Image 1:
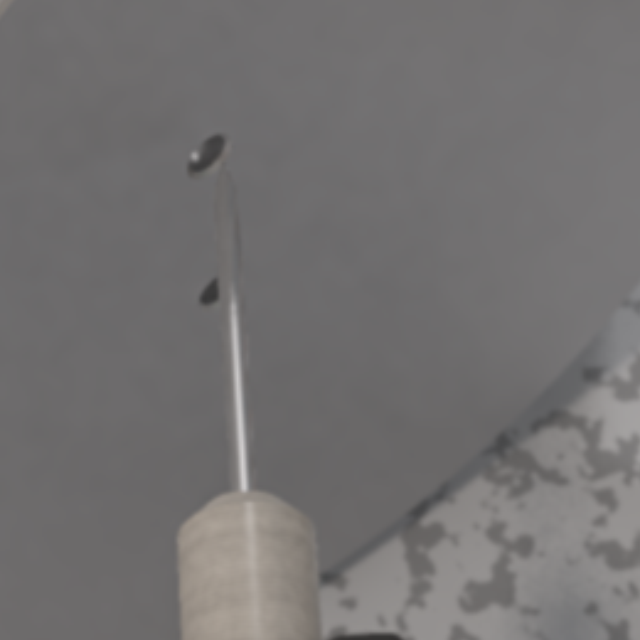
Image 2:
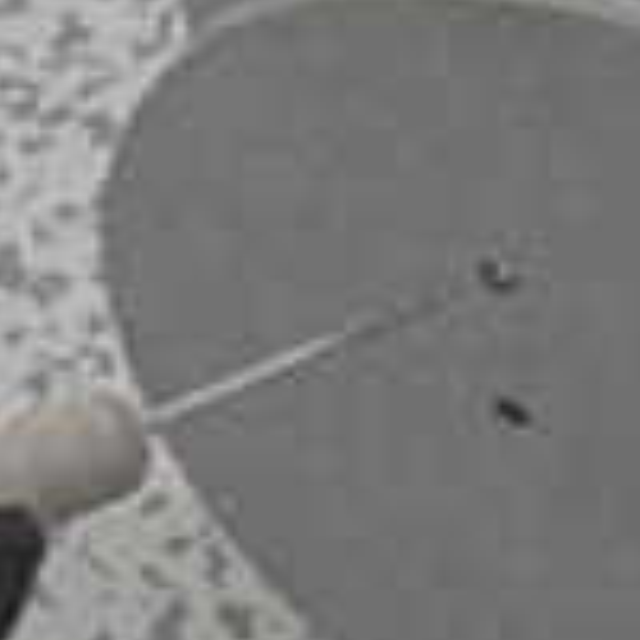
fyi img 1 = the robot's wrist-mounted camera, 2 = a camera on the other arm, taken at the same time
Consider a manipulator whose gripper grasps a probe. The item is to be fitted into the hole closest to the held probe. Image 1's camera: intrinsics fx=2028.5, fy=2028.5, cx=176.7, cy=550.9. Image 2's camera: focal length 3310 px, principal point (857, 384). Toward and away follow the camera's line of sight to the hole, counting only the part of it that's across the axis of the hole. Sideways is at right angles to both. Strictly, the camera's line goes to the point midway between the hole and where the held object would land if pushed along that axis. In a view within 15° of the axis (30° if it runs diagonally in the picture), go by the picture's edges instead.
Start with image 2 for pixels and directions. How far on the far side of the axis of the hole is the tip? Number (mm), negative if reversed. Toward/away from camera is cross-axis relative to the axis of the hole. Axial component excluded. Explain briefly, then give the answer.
Image 2: tip at (471, 281), hole at (497, 280)
Image 1: tip at (223, 163), hole at (209, 156)
Let g be the gap along the axis, d the offset away from image 2's camera, and s the offset to the right in image 2
s ≈ -1.7 mm
In image 2 it looks 1.3 mm out along the axis: 0.82 g + 0.58 d = 1.3
In image 1 it looks 0.4 mm across the axis (right is positive): -0.79 d + 0.62 s = 0.4
Solving: g = 2.9 mm, d = -1.8 mm
Answer: -1.8
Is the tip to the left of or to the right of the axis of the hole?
left
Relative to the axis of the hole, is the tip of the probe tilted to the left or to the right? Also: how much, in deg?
right, 29 degrees
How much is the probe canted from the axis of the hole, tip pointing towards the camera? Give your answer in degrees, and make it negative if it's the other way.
18
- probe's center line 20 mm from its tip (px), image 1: (237, 389)
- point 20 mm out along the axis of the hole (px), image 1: (374, 323)
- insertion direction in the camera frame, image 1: [-0.59, -0.69, 0.42]
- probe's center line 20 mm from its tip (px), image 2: (251, 378)
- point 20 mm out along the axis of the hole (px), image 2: (379, 446)
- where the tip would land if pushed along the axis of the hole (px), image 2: (488, 258)
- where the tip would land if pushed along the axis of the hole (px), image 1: (201, 140)
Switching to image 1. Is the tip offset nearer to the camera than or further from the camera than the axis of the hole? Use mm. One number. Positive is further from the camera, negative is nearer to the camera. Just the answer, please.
-2.4
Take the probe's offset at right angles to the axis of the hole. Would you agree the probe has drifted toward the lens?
Yes
